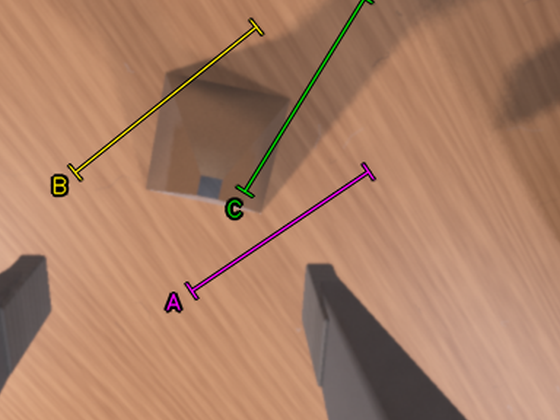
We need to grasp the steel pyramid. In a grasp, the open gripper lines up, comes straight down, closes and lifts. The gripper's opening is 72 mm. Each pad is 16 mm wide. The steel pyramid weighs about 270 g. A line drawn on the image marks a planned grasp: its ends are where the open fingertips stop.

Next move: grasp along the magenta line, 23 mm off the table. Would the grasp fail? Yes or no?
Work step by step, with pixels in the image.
Open fingertips: [191, 291] and [368, 171]
Way in: clear.
Between the pads: nothing. They close 7 mm to the side of it.
Answer: Yes
